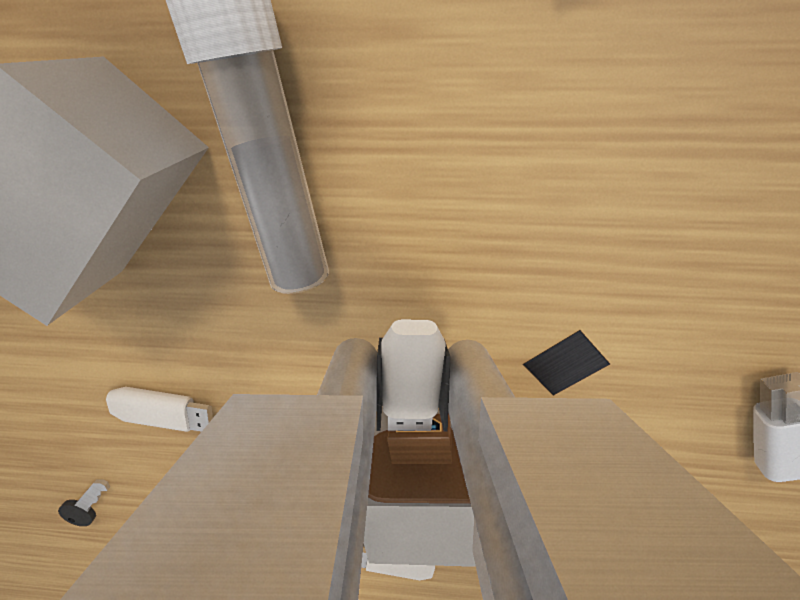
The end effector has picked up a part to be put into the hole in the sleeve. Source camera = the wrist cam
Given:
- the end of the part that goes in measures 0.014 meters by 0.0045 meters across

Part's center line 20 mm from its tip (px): (411, 385)
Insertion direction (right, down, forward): [0.12, 0.87, 0.49]
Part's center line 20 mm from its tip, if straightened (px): (402, 377)
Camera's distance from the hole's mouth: 16.3 cm
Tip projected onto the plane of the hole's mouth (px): (411, 440)

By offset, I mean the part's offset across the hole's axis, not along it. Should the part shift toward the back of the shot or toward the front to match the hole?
Toward the back

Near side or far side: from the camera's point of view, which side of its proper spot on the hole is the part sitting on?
Near side
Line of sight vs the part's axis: 35°

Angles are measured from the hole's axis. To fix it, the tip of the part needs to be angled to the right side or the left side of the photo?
It needs to be angled to the right side.

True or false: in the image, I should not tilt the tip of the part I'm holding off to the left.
True
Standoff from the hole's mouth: 6.9 mm
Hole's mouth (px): (419, 425)

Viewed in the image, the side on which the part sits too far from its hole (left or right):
Left

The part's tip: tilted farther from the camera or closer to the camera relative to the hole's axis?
Farther

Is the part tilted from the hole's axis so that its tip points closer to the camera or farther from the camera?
Farther
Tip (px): (409, 425)
